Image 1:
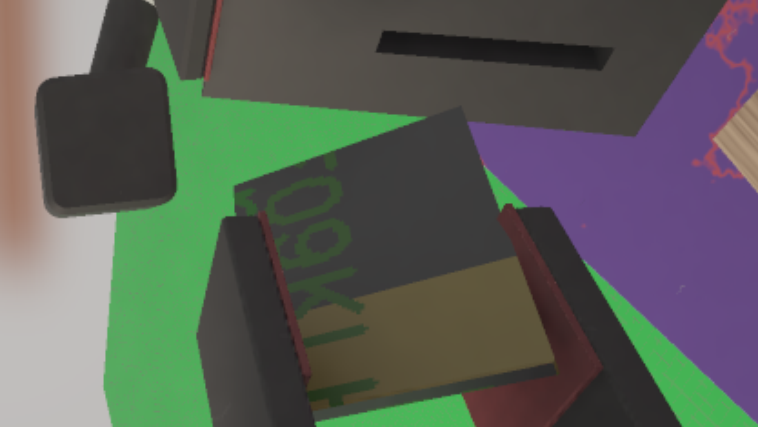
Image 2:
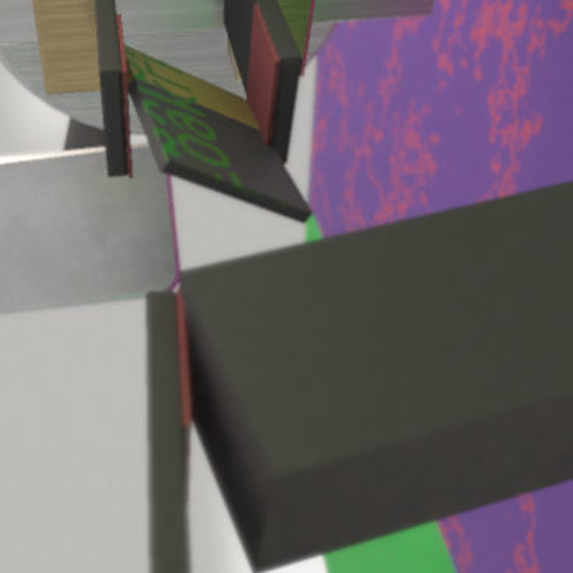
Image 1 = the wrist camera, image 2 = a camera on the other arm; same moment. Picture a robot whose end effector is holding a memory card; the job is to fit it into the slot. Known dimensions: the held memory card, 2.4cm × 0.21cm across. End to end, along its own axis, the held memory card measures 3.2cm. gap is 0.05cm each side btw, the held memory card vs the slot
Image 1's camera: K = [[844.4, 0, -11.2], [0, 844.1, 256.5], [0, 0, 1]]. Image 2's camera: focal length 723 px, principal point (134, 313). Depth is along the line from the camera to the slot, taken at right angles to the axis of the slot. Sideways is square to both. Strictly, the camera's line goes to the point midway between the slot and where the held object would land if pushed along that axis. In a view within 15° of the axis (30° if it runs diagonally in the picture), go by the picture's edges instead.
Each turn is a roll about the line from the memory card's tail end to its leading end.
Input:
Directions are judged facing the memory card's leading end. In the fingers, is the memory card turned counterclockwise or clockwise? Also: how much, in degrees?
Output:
clockwise, 32°
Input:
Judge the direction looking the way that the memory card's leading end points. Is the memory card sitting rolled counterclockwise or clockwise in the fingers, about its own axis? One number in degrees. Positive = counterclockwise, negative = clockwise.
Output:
32
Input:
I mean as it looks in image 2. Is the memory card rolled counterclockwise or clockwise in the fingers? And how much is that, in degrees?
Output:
clockwise, 32°
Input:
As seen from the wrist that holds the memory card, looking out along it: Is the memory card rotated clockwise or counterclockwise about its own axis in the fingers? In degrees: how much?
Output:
counterclockwise, 32°
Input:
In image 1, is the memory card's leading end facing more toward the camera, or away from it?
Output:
away
